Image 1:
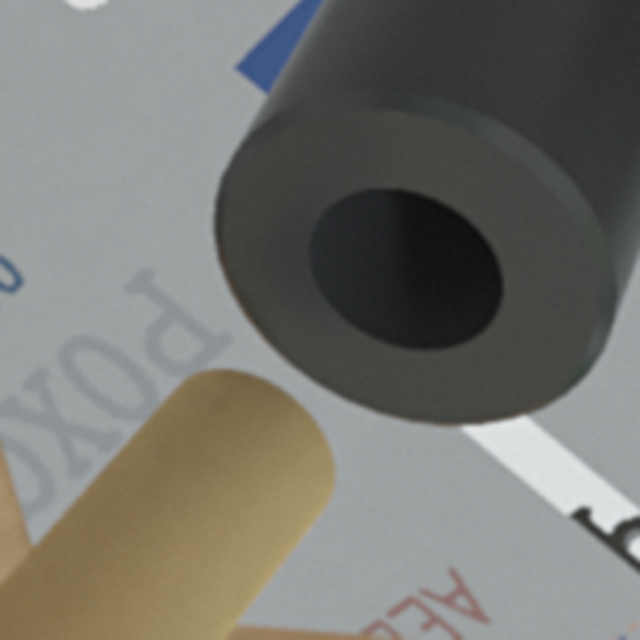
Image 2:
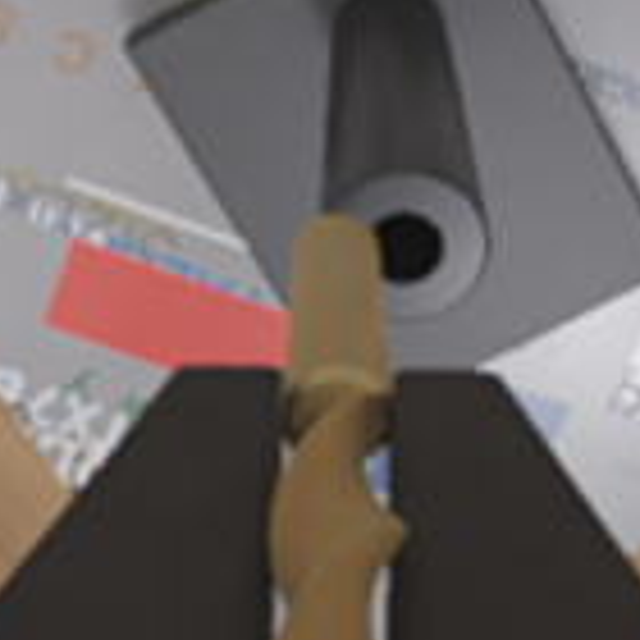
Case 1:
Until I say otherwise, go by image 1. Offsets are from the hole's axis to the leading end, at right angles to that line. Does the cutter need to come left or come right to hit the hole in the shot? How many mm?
Right, 1.5 mm
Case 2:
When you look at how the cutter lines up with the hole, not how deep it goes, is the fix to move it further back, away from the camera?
No
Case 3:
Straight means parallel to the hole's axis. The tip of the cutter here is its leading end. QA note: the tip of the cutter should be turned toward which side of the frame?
Left
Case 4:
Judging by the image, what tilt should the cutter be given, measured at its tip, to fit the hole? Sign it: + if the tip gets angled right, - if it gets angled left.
-8.3°
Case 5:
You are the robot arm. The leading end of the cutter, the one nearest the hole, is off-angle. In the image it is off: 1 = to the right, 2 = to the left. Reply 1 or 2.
1
